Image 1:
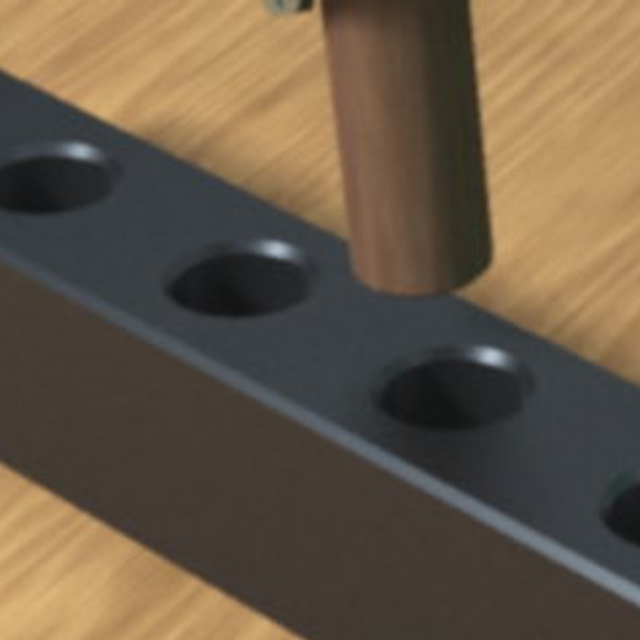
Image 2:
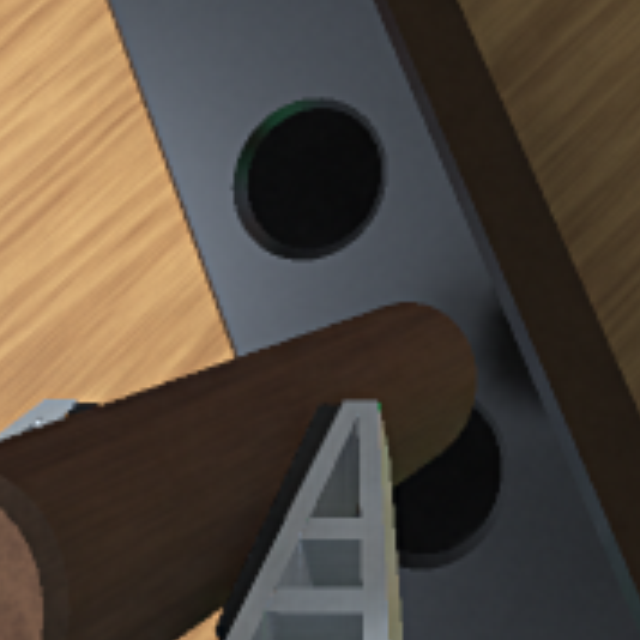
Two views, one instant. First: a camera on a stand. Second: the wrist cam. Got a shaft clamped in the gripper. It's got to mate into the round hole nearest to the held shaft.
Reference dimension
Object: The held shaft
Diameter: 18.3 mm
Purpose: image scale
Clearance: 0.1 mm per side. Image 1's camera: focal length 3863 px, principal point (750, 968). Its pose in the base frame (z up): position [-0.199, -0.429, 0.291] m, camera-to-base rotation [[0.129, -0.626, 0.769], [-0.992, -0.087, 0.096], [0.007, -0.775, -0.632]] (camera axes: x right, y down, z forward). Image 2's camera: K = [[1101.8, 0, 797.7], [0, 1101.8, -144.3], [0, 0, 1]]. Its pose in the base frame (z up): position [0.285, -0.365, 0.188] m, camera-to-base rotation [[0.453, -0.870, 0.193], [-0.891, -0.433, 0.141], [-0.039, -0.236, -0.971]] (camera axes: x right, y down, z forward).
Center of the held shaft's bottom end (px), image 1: (423, 265)
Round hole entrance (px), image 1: (453, 387)
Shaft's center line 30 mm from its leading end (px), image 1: (400, 51)
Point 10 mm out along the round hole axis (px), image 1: (450, 318)
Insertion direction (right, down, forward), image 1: [-0.01, 0.78, 0.63]
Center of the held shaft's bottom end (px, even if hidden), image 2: (405, 382)
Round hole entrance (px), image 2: (426, 476)
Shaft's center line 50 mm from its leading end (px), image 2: (120, 529)
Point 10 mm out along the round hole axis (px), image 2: (395, 502)
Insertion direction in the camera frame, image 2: [0.04, 0.24, 0.97]
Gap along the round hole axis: 10.6 mm
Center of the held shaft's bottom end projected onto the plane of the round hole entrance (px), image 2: (437, 363)
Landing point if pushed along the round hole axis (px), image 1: (427, 337)
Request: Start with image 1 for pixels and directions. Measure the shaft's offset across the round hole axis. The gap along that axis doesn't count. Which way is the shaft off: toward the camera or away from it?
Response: Away from the camera, 12.9 mm.
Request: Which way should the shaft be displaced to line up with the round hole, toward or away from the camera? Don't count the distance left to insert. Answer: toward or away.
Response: toward
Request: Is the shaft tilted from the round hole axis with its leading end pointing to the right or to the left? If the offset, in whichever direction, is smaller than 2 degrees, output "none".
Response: Right
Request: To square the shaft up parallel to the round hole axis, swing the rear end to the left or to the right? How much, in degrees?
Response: Right, 3 degrees
